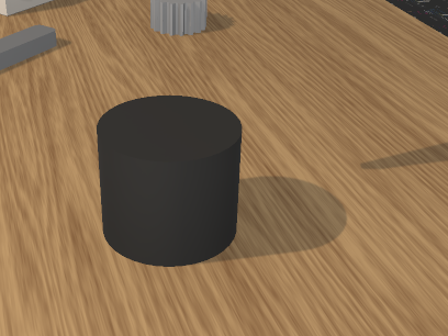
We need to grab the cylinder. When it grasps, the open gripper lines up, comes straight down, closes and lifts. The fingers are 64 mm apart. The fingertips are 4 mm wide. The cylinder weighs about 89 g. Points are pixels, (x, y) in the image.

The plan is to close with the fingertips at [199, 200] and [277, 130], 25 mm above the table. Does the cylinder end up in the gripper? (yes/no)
no
